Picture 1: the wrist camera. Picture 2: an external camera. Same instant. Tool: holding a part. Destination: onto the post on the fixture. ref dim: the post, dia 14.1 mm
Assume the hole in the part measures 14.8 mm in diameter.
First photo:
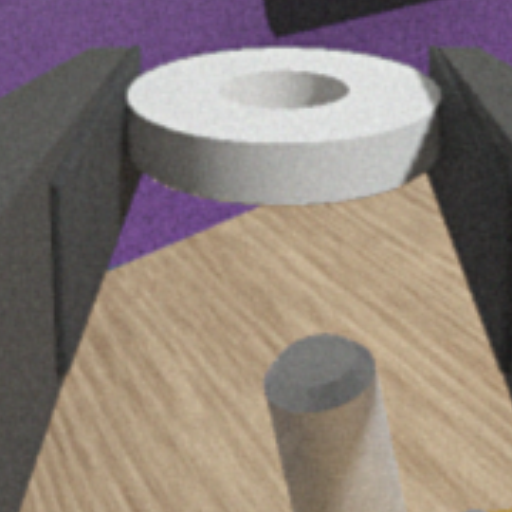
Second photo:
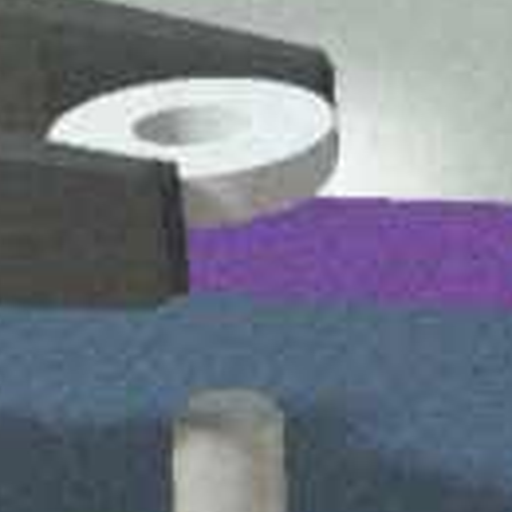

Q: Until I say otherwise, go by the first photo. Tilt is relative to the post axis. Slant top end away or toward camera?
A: toward
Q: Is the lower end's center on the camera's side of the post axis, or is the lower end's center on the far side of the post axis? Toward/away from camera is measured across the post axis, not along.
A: Camera's side
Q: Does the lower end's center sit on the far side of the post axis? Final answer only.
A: No
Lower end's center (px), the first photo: [284, 143]
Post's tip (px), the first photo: [316, 358]
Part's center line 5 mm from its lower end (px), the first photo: [284, 101]
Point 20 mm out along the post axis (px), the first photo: [283, 211]
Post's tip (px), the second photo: [227, 401]
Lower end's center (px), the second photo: [195, 174]
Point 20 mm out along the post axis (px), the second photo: [221, 246]
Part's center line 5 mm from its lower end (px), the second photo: [192, 136]
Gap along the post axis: 29 mm
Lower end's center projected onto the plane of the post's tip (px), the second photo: [203, 403]
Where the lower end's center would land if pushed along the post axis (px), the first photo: [332, 367]
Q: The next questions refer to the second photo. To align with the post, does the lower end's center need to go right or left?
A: Right
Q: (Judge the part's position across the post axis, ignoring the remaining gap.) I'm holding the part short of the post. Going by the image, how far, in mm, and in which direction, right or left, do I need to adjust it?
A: 3 mm, right
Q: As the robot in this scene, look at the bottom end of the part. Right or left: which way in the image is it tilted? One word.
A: right
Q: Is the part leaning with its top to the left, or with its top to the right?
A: Top to the left
